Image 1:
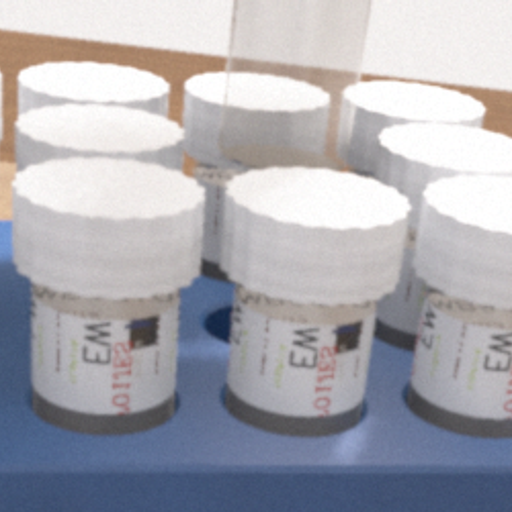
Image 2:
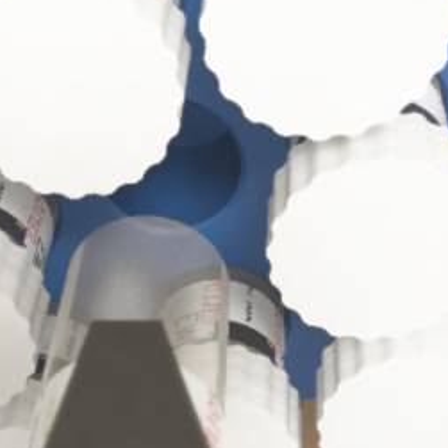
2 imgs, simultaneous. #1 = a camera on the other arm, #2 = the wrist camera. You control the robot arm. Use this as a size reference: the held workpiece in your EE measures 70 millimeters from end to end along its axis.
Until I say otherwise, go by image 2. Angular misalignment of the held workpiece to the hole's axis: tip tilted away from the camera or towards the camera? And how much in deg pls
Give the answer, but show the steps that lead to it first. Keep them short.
Tip at [148, 284]
10 mm back along its center line: [143, 321]
If it were straight, that would be at [141, 323]
The difference has a component of 2.6 px towards the camera
At about 5.32 px/mm, that's 2.6 / 5.32 = 0.5 mm
Its tail end leans asin(0.5 / 10) = 3° that way, so its tip points away from the camera
So: away, 3°
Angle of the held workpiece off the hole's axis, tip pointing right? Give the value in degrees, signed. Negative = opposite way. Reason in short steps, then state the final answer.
Tip at [148, 284]
10 mm back along its center line: [143, 321]
If it were straight, that would be at [141, 323]
The difference has a component of 1.2 px right
At about 6.74 px/mm, that's 1.2 / 6.74 = 0.2 mm
Its tail end leans asin(0.2 / 10) = 1° that way, so its tip points left
So: -1
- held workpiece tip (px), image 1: [281, 159]
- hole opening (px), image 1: [265, 324]
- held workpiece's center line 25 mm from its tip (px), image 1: [299, 25]
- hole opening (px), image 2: [167, 169]
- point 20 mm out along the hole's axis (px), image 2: [157, 231]
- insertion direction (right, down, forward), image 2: [0.11, -0.69, 0.72]
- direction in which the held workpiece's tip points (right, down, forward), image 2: [0.09, -0.66, 0.75]
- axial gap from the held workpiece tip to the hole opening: 34.8 mm
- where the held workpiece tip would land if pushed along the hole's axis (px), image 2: [167, 169]
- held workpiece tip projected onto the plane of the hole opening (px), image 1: [265, 323]
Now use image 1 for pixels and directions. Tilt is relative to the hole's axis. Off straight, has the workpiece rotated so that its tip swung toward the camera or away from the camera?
Toward the camera
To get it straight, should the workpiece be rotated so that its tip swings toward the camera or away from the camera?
Away from the camera
